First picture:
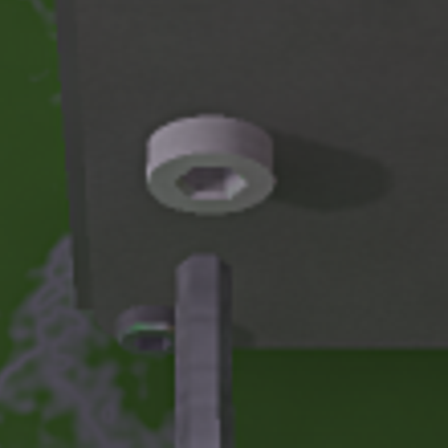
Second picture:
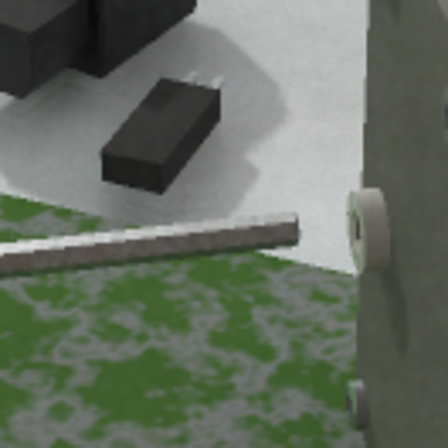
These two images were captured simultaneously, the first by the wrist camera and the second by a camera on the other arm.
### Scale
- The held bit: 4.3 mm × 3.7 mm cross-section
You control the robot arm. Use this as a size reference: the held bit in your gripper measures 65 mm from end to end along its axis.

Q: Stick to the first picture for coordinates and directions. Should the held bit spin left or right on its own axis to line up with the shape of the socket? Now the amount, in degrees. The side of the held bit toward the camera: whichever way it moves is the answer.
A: Can't tell exactly from this view: probably between 20 degrees left and 8 degrees right. I'd look again from closer, or from another side.
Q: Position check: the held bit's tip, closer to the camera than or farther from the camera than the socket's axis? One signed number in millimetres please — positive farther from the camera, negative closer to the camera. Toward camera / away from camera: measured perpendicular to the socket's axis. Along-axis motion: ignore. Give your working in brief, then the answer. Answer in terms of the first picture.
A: The first picture: tip at (204, 264), socket at (210, 183)
The second picture: tip at (297, 228), socket at (356, 231)
Let g be the gap along the axis, d the offset away from the first picture's camera, and s the offset to the right in the first picture
s ≈ -0.5 mm
In the first picture it looks 6.0 mm out along the axis: 0.89 g + 0.46 d = 6.0
In the second picture it looks -1.2 mm across the axis (down is positive): 0.82 d + 0.58 s = -1.2
Solving: g = 7.3 mm, d = -1.1 mm
So: -1.1
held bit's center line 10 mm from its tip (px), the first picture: (204, 393)
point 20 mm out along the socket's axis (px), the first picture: (211, 436)
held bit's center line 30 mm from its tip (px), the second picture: (54, 255)
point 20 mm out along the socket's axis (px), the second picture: (196, 249)
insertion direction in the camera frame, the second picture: [0.99, -0.11, 0.09]
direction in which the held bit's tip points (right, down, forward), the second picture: [0.99, -0.11, 0.09]
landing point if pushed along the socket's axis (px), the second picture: (355, 222)
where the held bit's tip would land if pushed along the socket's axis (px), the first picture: (204, 177)
